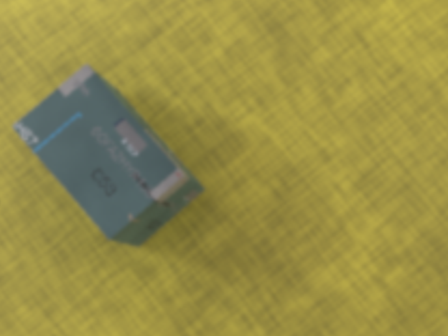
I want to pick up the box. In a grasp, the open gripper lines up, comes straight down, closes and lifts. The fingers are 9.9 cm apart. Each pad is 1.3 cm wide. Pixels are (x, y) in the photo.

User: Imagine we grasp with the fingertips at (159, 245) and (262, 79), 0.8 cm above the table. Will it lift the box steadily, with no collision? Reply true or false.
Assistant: false
